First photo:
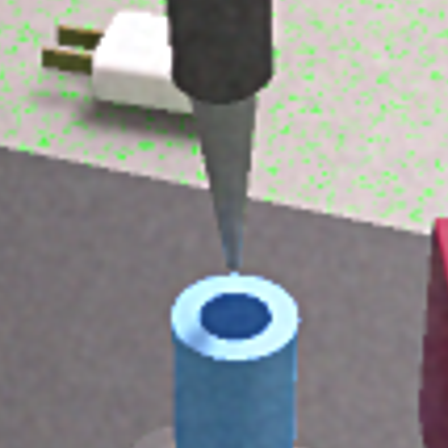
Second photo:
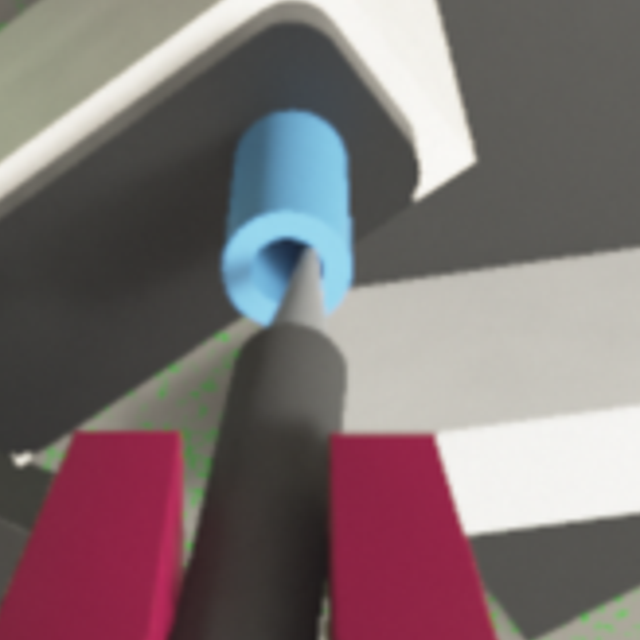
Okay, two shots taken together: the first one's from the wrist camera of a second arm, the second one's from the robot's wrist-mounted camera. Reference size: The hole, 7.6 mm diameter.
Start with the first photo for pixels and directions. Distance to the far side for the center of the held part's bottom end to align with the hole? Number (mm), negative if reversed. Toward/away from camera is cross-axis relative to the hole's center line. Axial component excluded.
-4.2
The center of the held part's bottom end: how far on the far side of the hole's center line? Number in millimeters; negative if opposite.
4.2
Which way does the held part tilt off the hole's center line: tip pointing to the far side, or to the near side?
far side
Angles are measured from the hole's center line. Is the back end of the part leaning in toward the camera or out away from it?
toward
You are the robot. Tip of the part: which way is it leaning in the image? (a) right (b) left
a
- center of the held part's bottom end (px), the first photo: [233, 265]
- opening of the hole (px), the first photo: [235, 316]
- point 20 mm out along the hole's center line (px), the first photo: [236, 159]
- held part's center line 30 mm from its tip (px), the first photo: [219, 27]
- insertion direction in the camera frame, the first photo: [0.00, 0.83, 0.56]
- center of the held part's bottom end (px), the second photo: [310, 253]
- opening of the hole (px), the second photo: [287, 270]
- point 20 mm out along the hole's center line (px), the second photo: [284, 360]
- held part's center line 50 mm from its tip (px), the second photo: [262, 537]
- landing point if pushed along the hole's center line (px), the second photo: [310, 240]
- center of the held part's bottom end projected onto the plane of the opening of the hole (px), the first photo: [233, 289]
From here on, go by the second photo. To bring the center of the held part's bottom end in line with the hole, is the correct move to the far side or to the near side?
far side
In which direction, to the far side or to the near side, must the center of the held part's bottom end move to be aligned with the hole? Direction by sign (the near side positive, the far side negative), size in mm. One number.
-3.4
